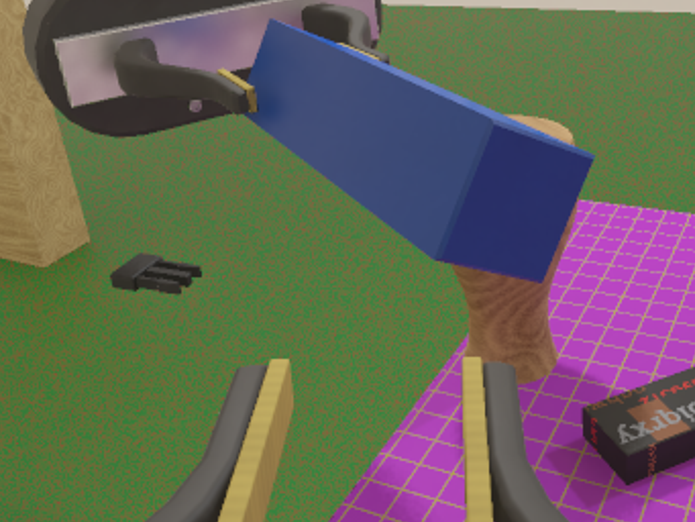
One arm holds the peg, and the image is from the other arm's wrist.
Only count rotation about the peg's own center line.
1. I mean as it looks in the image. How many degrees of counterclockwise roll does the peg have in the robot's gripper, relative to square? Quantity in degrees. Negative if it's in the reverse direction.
-30
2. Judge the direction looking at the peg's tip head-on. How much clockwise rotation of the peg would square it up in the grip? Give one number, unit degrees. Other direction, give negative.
-30
